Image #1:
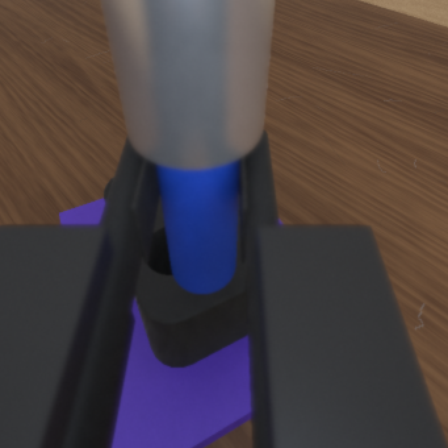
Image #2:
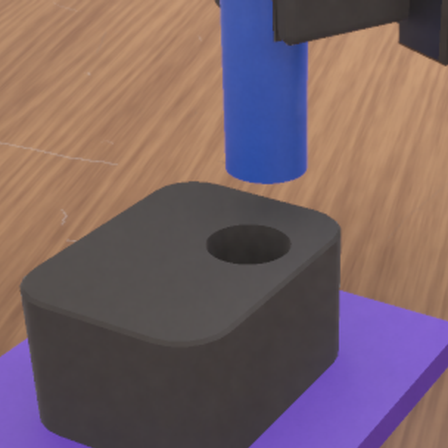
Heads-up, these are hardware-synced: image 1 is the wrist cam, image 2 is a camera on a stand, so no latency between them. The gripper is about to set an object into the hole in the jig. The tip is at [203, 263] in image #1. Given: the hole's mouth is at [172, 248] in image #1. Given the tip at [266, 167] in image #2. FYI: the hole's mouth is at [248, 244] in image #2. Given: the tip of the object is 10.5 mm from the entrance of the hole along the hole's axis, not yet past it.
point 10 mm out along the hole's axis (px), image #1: [169, 229]
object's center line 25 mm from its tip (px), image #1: [200, 203]
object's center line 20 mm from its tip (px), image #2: [265, 75]
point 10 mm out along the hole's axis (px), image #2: [247, 200]
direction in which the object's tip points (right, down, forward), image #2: [-0.04, 0.82, 0.58]
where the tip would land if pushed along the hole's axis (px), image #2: [267, 211]
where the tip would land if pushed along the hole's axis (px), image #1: [205, 283]

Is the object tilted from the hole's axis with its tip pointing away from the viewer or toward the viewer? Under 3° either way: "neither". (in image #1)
neither

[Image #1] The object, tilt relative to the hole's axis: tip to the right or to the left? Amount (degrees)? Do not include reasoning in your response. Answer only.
0°

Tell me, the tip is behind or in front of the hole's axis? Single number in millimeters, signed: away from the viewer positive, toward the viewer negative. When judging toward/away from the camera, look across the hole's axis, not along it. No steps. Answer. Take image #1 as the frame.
-13.2

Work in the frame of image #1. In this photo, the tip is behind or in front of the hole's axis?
in front
